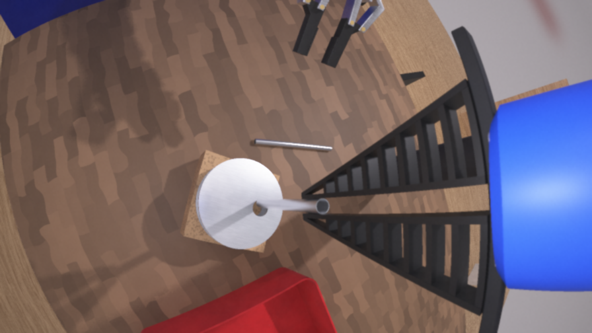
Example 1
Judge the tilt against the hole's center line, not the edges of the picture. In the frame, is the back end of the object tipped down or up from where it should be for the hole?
down

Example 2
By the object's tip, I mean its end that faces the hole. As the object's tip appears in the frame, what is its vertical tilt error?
Tip tilted up

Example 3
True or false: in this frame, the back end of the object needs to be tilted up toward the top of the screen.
True

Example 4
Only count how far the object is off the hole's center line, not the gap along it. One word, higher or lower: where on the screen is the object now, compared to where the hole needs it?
higher

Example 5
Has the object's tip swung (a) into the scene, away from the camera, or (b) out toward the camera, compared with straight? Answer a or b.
a

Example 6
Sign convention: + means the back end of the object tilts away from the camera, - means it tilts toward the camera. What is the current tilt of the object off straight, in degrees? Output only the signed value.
-9.3

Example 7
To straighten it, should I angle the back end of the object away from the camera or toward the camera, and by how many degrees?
Away from the camera, 9.3 degrees
